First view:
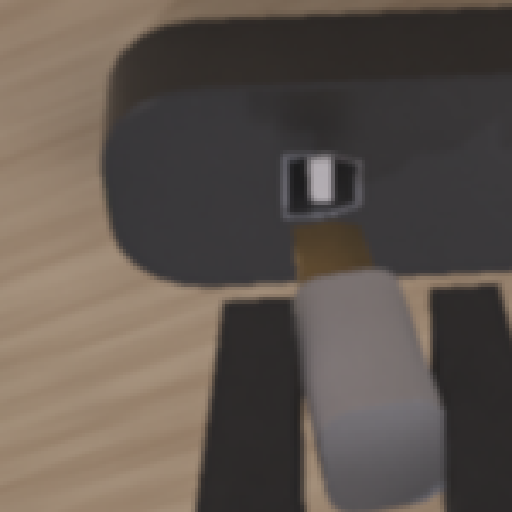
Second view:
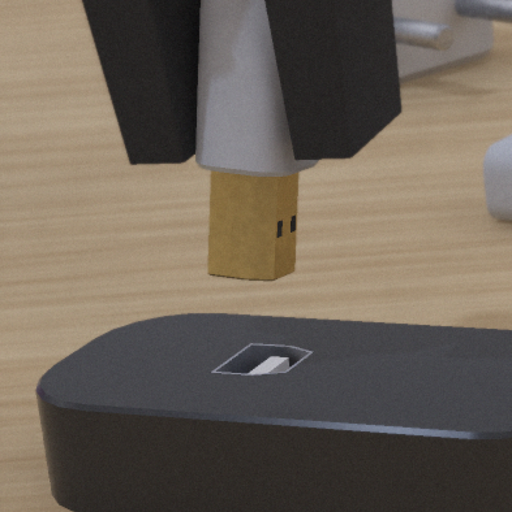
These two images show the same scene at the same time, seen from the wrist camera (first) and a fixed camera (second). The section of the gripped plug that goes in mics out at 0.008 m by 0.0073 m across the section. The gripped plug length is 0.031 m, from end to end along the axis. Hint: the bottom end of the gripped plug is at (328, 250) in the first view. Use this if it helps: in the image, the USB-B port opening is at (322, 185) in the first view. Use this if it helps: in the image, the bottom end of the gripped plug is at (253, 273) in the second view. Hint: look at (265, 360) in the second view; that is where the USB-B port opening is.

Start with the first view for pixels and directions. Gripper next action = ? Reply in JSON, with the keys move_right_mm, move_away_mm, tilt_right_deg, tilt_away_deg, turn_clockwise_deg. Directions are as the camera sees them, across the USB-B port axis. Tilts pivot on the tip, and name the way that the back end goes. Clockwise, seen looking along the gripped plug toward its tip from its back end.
{"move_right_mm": 0.0, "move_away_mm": -0.1, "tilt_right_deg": -6, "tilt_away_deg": 9, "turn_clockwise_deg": 3}
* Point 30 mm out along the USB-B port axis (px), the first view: (343, 395)
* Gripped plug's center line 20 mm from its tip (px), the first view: (362, 374)
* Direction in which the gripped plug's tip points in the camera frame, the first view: [-0.15, -0.54, 0.83]
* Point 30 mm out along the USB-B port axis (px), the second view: (232, 99)
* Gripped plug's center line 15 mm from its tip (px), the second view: (258, 138)
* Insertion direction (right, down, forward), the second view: [0.07, 0.94, 0.33]
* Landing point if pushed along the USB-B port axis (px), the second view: (264, 360)
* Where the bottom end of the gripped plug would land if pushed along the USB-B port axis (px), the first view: (322, 186)
